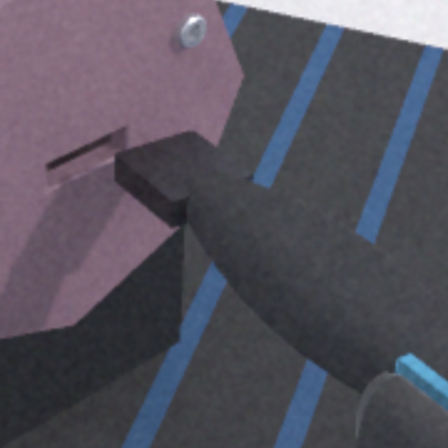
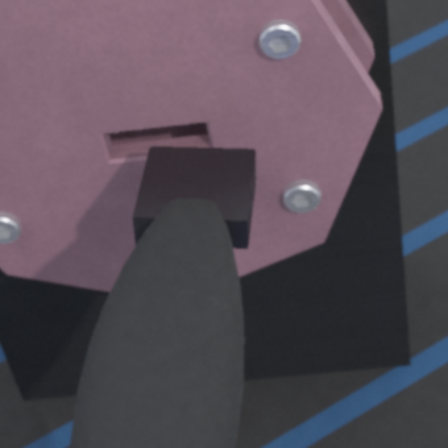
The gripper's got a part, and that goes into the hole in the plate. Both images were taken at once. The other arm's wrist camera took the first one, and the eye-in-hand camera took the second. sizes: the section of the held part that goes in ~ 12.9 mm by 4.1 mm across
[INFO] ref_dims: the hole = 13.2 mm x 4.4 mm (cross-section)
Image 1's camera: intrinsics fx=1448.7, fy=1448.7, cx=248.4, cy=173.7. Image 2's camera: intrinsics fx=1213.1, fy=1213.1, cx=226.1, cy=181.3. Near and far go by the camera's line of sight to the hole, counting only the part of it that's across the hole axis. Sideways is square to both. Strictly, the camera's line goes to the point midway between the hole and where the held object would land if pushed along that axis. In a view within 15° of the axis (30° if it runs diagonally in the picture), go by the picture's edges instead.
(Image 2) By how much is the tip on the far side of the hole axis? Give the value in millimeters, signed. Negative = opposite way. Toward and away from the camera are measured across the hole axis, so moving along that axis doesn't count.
-3

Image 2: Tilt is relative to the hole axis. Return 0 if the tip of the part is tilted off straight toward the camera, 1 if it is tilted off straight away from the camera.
1

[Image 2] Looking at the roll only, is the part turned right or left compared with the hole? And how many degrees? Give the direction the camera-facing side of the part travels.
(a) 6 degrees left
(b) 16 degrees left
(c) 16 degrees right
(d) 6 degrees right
d

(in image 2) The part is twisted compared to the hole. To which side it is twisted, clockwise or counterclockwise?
Clockwise
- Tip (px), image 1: [152, 153]
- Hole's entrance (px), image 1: [87, 158]
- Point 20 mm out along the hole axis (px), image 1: [182, 235]
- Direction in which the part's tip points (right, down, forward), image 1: [-0.61, -0.45, 0.65]
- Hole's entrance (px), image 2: [157, 143]
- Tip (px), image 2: [203, 160]
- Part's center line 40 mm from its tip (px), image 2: [158, 410]
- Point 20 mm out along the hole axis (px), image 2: [150, 256]
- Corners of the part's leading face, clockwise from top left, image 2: [152, 146], [253, 148], [254, 174], [154, 171]
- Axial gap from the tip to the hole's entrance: 6 mm
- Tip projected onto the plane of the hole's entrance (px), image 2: [204, 127]
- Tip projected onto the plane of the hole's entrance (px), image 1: [124, 131]

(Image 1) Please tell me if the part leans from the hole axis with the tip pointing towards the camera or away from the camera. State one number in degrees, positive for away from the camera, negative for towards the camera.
7

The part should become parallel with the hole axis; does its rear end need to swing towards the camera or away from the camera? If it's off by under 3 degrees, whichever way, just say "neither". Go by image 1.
Away

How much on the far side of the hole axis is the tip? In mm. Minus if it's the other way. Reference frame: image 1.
3
